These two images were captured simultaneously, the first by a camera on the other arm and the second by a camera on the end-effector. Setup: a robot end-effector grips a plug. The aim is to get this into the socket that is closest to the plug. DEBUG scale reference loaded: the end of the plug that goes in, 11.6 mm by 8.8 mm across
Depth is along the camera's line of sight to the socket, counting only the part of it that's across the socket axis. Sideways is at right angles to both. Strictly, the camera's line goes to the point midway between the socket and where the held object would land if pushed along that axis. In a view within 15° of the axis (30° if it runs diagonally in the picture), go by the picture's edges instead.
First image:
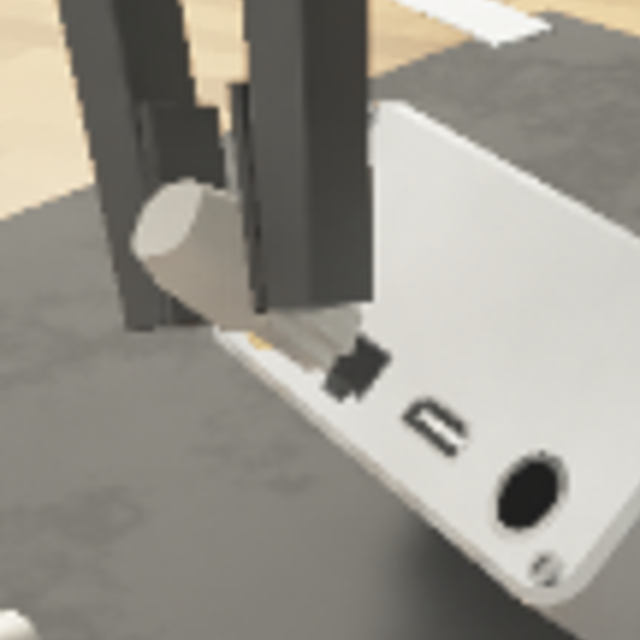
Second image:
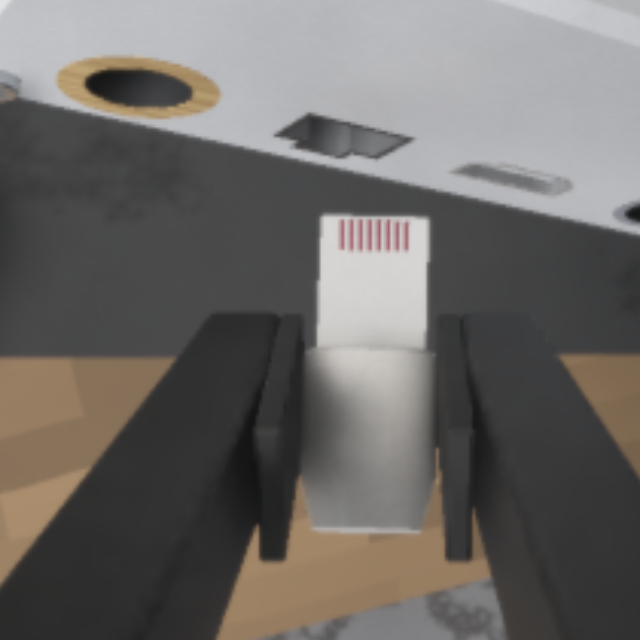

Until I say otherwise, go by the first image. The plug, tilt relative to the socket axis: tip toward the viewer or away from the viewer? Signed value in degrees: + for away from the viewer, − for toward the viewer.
0.0
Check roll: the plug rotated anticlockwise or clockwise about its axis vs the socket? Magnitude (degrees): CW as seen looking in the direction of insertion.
32.2 degrees anticlockwise
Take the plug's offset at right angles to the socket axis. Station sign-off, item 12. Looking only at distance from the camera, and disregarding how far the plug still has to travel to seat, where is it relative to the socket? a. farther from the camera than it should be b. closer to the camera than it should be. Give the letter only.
b
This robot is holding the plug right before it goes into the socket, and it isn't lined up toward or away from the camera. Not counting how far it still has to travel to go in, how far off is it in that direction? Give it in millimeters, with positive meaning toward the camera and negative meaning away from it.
+4.0 mm
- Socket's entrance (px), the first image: (355, 362)
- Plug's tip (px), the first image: (330, 339)
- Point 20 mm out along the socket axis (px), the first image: (267, 297)
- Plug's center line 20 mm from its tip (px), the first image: (237, 270)
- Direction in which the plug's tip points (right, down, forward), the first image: [0.55, 0.44, 0.71]
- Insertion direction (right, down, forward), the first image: [0.55, 0.44, 0.71]
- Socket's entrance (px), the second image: (344, 137)
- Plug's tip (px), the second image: (375, 224)
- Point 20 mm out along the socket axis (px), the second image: (338, 313)
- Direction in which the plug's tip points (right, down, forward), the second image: [0.03, -0.99, 0.15]
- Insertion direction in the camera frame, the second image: [0.03, -0.99, 0.15]
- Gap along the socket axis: 9.4 mm
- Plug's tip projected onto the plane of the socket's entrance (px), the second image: (377, 142)
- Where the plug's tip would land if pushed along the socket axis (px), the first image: (371, 368)
